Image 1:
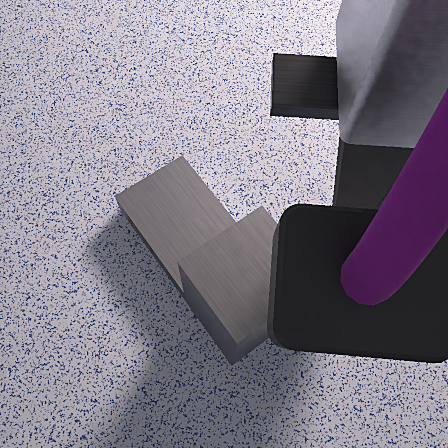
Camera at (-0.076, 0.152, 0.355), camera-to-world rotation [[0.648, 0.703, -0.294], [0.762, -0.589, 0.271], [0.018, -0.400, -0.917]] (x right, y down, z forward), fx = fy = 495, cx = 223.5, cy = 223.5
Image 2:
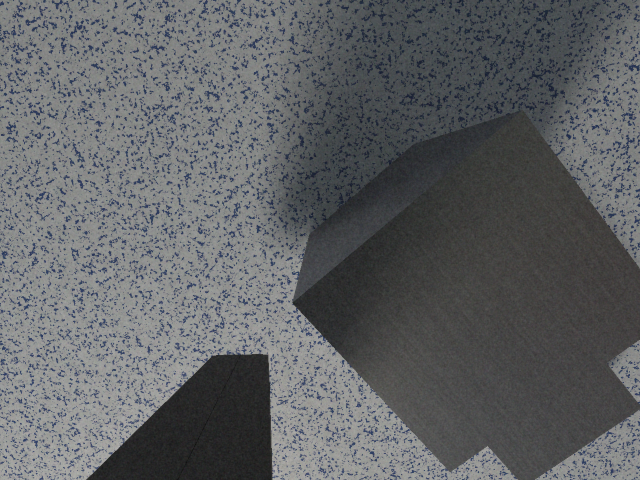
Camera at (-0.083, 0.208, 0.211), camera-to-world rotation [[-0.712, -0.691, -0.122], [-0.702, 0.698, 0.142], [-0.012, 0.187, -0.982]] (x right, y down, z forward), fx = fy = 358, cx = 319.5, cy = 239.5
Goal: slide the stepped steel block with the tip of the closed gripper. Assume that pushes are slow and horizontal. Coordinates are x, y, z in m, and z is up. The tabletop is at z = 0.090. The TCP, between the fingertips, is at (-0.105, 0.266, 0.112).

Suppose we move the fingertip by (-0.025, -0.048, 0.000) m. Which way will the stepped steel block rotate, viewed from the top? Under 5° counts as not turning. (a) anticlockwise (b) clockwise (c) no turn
c

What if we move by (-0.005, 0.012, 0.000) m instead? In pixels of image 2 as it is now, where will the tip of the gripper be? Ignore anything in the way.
(227, 399)
